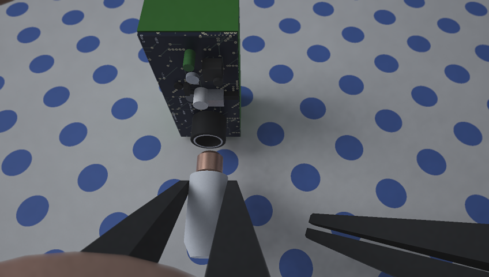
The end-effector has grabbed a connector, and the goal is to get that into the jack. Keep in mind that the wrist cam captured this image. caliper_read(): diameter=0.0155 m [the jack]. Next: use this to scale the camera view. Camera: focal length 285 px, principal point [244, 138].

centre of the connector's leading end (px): [210, 154]
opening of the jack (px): [208, 141]
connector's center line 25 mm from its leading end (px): [207, 196]
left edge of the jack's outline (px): [195, 140]
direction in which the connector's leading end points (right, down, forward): [0.00, -0.89, 0.45]
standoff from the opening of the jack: 9.6 mm
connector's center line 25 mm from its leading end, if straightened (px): [207, 196]
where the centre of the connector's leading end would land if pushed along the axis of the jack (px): [211, 139]

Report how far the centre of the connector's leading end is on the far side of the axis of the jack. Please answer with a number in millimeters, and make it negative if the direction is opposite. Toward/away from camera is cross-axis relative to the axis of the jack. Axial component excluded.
-3.2

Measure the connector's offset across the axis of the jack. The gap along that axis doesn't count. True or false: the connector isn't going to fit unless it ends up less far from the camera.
False

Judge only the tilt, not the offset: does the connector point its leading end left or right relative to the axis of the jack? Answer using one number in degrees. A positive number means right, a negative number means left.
0.0
